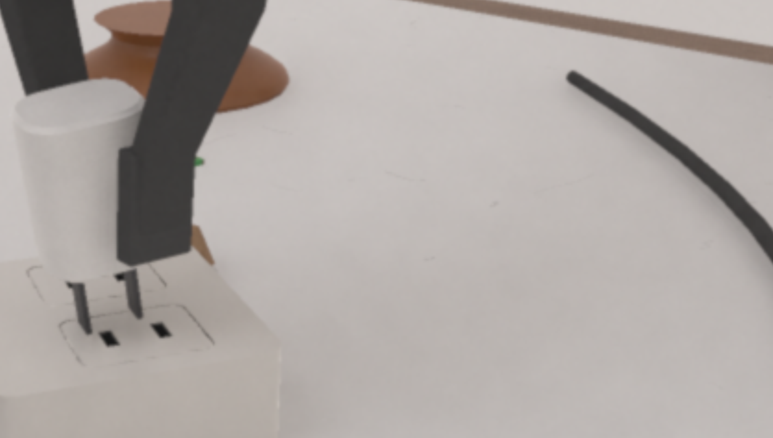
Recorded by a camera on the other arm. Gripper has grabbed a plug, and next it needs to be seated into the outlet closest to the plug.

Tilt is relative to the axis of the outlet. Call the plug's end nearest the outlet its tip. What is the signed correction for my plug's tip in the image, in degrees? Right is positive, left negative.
-6°
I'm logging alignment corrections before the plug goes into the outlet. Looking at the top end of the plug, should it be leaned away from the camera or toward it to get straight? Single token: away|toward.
away
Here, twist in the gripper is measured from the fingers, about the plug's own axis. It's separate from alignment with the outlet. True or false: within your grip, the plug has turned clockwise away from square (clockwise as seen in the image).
True
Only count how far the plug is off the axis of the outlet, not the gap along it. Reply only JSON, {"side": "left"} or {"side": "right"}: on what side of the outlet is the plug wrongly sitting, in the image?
{"side": "left"}
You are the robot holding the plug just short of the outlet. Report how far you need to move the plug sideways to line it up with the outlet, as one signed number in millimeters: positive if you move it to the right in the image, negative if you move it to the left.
+5.5 mm
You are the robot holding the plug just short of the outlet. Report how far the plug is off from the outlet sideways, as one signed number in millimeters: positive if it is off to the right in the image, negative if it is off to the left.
-5.5 mm
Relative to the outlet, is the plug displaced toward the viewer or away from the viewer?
Away from the viewer
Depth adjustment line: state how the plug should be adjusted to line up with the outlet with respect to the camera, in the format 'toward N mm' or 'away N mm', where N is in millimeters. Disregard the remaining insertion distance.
toward 4.9 mm
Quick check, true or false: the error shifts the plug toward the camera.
False
